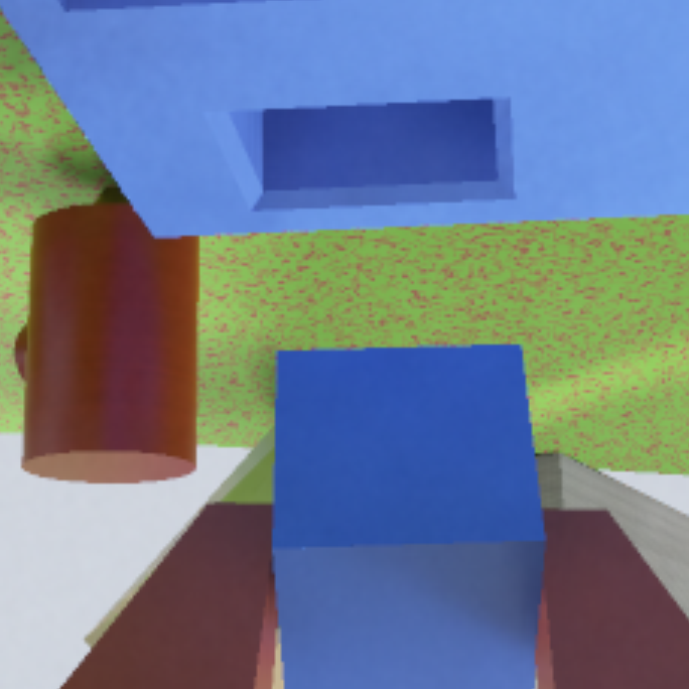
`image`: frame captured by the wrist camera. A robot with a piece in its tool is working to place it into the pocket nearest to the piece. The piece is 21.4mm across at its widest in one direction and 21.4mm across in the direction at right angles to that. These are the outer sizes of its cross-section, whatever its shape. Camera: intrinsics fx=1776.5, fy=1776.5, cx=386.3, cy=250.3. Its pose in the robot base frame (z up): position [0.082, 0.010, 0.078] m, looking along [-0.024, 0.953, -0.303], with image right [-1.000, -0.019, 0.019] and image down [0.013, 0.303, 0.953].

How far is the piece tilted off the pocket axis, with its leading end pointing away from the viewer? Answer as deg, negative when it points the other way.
31

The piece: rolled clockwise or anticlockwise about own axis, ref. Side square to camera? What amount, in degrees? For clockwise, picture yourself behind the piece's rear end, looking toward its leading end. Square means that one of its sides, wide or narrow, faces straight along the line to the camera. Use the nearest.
2 deg clockwise

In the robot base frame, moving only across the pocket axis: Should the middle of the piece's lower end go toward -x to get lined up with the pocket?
No

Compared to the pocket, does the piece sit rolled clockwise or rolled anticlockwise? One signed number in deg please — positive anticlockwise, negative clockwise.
-5

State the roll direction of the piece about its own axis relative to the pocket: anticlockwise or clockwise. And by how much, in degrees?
5 deg clockwise

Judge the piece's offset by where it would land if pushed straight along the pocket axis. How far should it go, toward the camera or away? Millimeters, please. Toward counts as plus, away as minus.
-6 mm

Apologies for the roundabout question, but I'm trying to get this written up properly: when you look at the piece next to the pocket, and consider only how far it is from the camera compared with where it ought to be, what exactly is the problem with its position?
It's too close to the camera

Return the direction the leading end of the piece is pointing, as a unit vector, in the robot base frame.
[0.00, 0.51, -0.86]

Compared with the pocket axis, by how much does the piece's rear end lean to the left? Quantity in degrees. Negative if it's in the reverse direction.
-1

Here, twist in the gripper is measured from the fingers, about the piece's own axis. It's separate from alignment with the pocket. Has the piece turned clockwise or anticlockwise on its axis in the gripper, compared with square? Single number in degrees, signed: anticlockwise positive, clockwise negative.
1

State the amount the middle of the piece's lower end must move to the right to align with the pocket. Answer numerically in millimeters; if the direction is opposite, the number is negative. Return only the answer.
-2

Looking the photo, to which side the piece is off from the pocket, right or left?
Right

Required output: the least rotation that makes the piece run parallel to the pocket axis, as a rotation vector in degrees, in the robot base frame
[-31, 0, 0]
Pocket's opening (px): x=369, y=159
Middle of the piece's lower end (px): x=399, y=430
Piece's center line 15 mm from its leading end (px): x=406, y=560
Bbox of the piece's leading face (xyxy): [276, 343, 521, 510]
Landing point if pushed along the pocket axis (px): x=393, y=136
